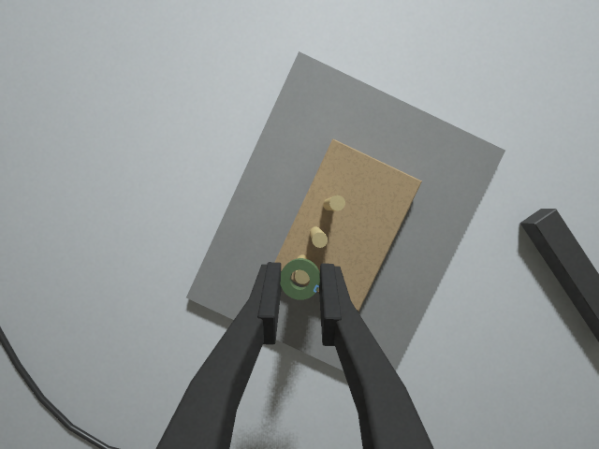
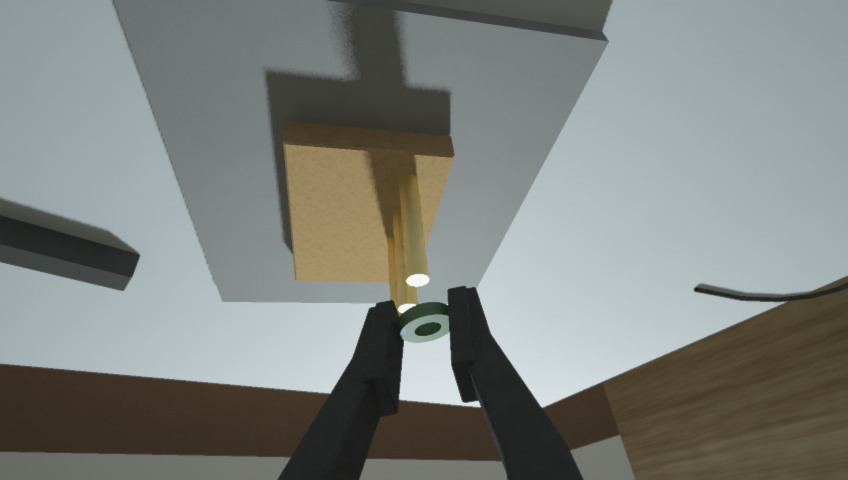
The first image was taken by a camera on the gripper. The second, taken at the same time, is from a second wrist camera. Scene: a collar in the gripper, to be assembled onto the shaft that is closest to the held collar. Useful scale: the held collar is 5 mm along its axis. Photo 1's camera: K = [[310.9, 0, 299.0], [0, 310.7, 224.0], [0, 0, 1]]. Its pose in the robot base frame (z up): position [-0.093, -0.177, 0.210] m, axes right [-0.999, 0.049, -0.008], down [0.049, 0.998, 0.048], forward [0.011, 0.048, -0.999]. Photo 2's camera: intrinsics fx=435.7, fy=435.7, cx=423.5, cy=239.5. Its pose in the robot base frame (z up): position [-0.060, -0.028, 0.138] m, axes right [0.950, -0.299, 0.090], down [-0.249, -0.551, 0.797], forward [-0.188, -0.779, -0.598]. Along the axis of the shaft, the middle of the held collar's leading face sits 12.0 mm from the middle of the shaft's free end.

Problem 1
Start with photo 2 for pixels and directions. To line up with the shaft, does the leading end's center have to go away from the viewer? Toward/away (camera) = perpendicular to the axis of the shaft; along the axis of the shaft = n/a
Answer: no
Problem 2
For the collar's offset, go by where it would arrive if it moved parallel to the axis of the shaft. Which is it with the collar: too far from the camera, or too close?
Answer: Too far from the camera, 2.0 mm.
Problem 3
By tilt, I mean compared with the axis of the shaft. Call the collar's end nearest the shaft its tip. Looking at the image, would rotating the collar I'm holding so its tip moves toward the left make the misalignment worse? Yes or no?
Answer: Yes
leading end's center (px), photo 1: (301, 277)
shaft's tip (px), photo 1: (302, 276)
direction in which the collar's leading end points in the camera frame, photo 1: [0.14, -0.05, 0.99]
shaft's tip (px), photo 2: (417, 280)
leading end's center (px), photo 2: (424, 316)
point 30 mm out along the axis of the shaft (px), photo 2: (426, 370)
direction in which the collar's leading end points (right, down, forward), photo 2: [-0.21, -0.76, 0.61]
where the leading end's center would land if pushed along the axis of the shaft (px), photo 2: (421, 283)
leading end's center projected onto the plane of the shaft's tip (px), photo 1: (301, 271)
